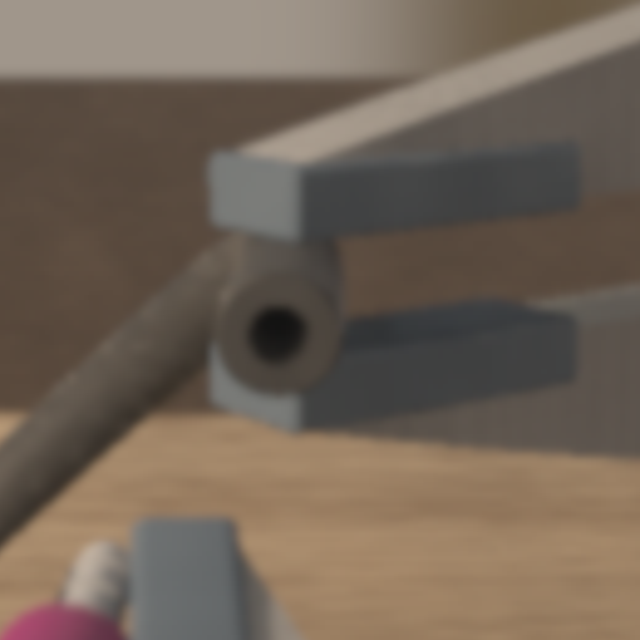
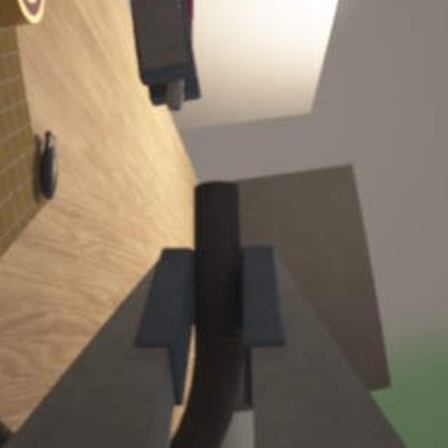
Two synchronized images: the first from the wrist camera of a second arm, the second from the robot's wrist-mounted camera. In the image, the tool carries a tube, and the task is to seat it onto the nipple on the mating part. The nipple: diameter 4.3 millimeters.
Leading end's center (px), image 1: [278, 335]
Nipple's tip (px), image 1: [107, 566]
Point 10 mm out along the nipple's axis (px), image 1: [126, 518]
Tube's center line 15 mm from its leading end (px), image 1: [285, 297]
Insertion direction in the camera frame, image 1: [-0.11, 0.08, -0.99]
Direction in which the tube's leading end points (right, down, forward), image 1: [-0.11, 0.08, -0.99]
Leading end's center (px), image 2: [217, 187]
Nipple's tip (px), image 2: [174, 108]
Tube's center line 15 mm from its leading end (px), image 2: [218, 261]
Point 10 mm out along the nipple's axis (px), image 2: [173, 149]
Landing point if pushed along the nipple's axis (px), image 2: [216, 88]
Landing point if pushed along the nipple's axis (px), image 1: [265, 409]

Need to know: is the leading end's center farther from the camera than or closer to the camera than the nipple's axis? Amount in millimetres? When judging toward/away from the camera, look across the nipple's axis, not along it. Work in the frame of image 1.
12.8 mm closer

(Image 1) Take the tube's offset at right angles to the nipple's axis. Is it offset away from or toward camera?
Toward

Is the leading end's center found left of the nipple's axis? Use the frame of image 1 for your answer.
No

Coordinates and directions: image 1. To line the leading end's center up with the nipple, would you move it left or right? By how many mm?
6.6 mm left

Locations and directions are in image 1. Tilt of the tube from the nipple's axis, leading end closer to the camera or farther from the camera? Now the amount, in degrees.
0.0°

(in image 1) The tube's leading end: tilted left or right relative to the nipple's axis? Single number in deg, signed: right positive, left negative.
0.0
